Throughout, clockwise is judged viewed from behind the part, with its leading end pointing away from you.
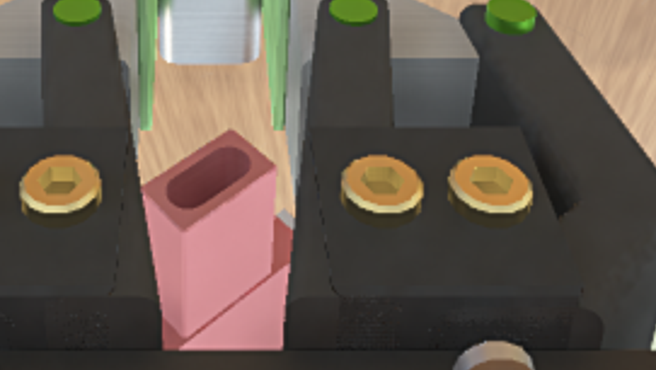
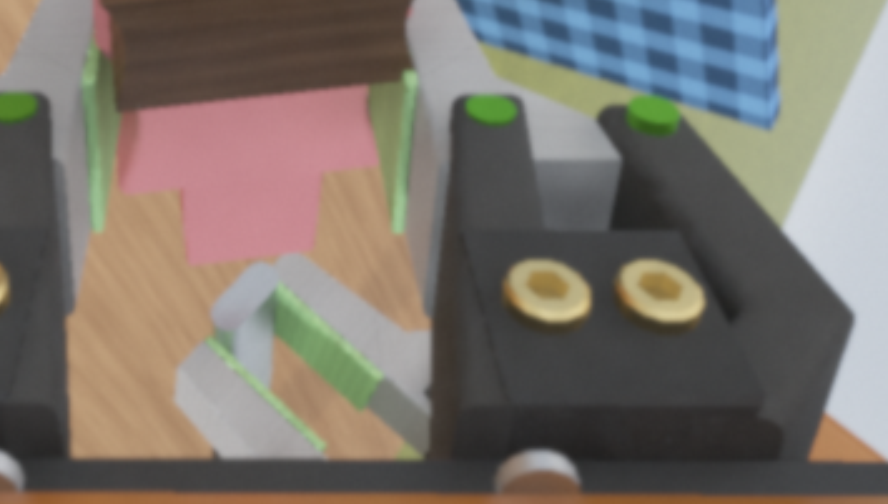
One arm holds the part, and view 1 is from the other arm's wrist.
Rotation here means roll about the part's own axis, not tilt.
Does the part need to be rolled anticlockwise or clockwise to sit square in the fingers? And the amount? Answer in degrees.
Clockwise, 8°

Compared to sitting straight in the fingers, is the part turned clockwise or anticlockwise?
Anticlockwise
